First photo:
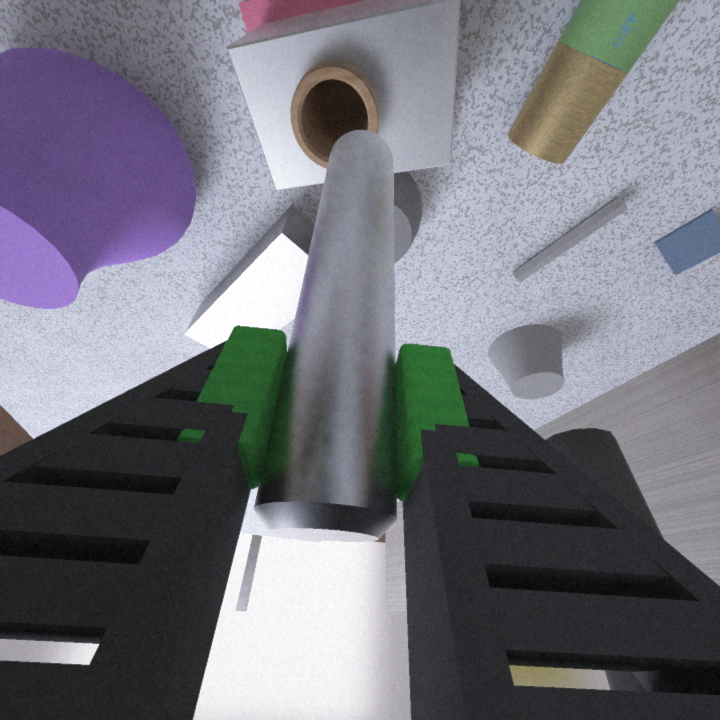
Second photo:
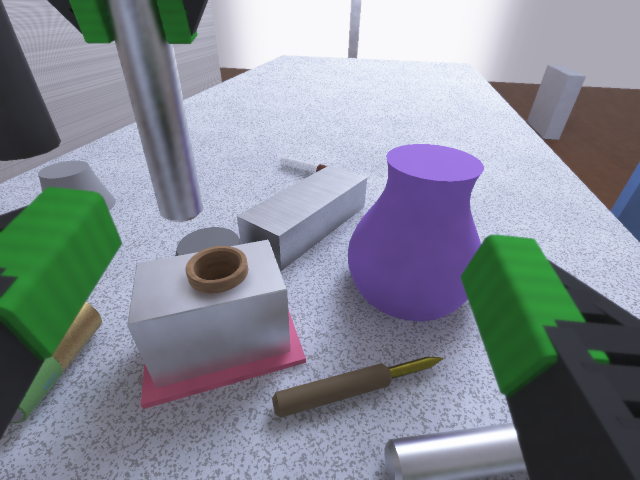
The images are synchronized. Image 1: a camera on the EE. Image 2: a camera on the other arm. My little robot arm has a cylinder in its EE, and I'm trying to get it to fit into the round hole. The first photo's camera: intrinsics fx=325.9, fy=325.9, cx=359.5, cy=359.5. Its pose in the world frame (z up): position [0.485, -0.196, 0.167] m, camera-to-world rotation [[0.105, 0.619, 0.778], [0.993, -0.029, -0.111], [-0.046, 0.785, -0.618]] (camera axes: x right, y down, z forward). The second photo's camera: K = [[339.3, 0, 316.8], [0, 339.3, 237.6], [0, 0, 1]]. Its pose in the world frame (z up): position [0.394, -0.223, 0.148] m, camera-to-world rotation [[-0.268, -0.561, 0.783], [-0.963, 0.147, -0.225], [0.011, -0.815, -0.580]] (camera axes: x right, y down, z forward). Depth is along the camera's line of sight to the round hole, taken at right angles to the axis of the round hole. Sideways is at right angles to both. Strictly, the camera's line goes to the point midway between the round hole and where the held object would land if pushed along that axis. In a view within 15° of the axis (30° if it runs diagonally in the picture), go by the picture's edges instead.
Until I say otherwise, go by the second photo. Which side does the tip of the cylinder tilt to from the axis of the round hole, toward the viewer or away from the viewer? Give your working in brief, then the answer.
If it were straight, the cylinder would be seen about 61° from end-on
It's seen about 65° from end-on
Its tail end leans 65 - 61 = 4° away from the viewer, so its tip points toward the viewer
Answer: toward
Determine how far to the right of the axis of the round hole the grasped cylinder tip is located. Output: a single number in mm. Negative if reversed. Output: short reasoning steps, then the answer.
Tip at (183, 214), round hole at (216, 263)
Gap along the axis ≈ 25.0 mm
Pushed straight in, it lands at (195, 263)
Its miss has a component of 20.8 px to the left
Scale that way ≈ 2.39 px/mm
Offset = 20.8 / 2.39 = 8.7 mm
Answer: -8.7
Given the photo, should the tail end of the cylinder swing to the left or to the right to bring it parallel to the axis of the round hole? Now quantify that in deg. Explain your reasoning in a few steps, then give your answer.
Tip at (183, 214)
50 mm back along its center line: (152, 76)
If it were straight, that would be at (148, 77)
The difference has a component of 4.1 px to the right
At about 3.42 px/mm, that's 4.1 / 3.42 = 1.2 mm
Its tail end leans asin(1.2 / 50) = 1° that way, so its tip points to the left
Answer: left, 1 degree
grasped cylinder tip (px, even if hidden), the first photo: (361, 162)
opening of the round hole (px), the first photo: (334, 123)
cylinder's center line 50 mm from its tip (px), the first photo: (346, 309)
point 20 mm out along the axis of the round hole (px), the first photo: (327, 149)
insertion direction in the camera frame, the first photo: [0.05, -0.78, 0.62]
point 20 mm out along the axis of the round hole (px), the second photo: (208, 225)
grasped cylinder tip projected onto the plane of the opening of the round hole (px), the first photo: (365, 128)
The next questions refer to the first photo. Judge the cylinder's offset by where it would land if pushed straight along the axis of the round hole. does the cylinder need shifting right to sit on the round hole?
no
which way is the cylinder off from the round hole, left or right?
right
